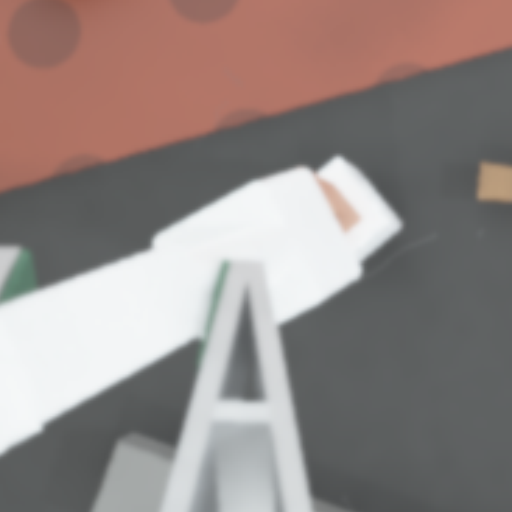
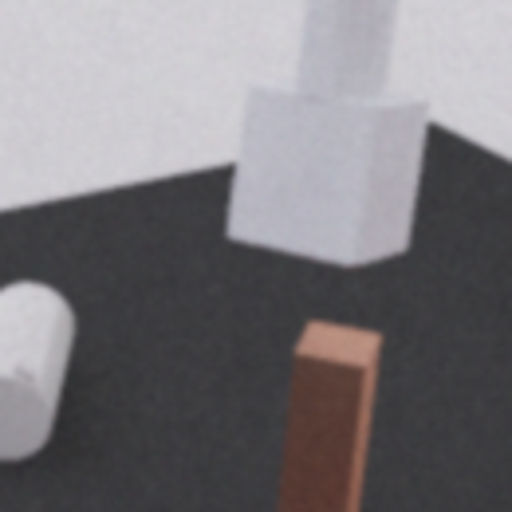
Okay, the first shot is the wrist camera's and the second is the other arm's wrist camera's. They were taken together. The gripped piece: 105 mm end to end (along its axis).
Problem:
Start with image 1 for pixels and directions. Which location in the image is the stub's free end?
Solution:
(295, 208)

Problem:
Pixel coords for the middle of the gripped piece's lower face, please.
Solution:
(284, 246)

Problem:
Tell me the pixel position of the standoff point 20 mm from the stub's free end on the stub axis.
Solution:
(273, 203)

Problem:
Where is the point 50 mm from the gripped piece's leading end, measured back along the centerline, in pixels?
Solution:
(119, 323)

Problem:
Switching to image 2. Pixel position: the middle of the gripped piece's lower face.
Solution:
(317, 244)

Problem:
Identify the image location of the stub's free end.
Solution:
(338, 343)

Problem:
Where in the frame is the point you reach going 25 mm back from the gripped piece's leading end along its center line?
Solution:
(349, 33)

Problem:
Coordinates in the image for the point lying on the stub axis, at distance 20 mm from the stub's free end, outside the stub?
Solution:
(356, 188)

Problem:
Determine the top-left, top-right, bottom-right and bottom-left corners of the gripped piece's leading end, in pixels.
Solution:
(223, 237), (283, 222), (409, 249), (355, 268)

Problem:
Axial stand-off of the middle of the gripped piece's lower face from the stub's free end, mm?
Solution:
10.7 mm

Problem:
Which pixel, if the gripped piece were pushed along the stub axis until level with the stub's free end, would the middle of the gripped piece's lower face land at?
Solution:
(308, 324)

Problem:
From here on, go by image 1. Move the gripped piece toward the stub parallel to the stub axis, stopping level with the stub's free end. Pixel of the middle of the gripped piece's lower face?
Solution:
(295, 246)

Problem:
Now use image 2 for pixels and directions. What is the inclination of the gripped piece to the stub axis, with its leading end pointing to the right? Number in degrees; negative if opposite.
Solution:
-2

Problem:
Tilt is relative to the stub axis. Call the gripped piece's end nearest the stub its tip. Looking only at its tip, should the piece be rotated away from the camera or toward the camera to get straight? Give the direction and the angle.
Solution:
Away from the camera, 14°

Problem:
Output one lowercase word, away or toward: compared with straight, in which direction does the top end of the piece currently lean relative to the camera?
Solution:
away

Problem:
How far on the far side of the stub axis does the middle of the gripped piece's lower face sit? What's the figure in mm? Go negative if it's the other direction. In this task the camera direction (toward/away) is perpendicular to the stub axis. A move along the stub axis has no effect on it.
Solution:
4.2

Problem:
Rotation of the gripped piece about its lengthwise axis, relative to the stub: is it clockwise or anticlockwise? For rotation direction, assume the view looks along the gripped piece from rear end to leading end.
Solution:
Clockwise

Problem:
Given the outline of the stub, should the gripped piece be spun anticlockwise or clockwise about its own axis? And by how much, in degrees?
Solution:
Anticlockwise, 12°

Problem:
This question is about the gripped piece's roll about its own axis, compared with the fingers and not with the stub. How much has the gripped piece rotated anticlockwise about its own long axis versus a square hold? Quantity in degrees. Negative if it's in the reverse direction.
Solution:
31

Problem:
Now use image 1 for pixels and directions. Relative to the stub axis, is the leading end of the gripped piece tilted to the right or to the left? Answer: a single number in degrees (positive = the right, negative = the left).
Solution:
10

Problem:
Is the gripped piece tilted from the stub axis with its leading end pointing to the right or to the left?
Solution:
Right
